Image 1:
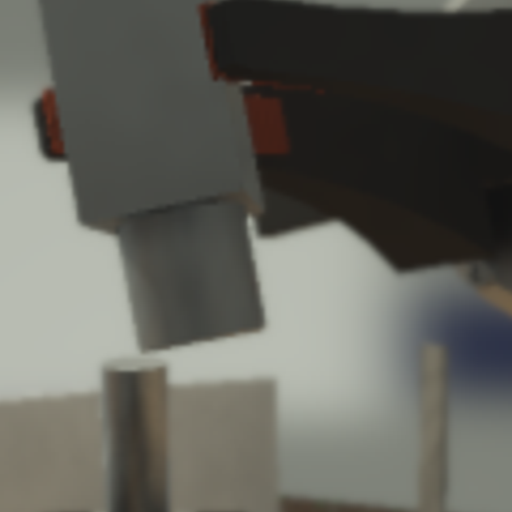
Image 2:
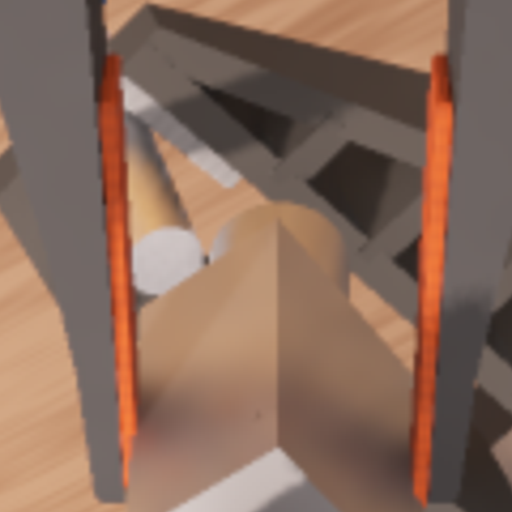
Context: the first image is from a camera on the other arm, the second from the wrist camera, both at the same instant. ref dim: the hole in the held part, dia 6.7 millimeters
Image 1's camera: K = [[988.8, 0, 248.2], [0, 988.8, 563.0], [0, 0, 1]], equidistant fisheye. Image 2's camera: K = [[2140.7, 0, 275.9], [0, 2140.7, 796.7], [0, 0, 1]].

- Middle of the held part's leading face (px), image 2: (278, 261)
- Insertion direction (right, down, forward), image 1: [-0.01, 0.92, 0.40]
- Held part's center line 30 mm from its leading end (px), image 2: (279, 505)
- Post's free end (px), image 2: (165, 262)
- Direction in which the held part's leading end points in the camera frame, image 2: [0.00, -0.74, 0.67]
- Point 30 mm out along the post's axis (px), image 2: (261, 497)

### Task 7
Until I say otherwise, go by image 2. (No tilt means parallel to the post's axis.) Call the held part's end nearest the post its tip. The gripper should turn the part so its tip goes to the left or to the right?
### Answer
So the tip goes to the left.

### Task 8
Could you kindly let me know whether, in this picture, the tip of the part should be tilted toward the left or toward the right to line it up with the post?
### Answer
The tip should be tilted toward the left.
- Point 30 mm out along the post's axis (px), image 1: (129, 31)
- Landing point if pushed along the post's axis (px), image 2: (269, 241)
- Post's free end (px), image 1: (133, 363)
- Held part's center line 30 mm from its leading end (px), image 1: (140, 9)
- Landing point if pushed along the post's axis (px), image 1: (203, 376)

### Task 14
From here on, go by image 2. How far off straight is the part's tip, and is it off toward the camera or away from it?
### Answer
5°, away from the camera

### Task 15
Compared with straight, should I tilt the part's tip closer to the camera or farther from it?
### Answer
Closer to the camera.
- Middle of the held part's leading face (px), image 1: (203, 342)

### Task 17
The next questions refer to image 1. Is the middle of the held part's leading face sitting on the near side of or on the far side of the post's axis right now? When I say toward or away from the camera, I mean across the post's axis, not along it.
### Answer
Near side
